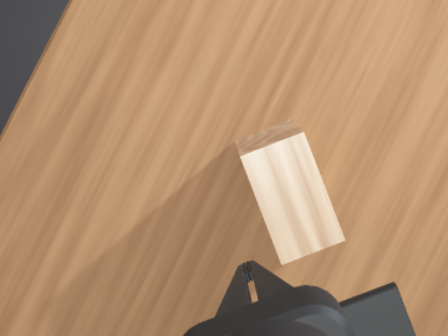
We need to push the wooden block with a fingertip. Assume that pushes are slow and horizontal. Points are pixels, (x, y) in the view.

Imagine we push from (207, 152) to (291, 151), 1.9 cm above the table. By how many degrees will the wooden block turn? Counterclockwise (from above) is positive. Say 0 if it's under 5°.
-50
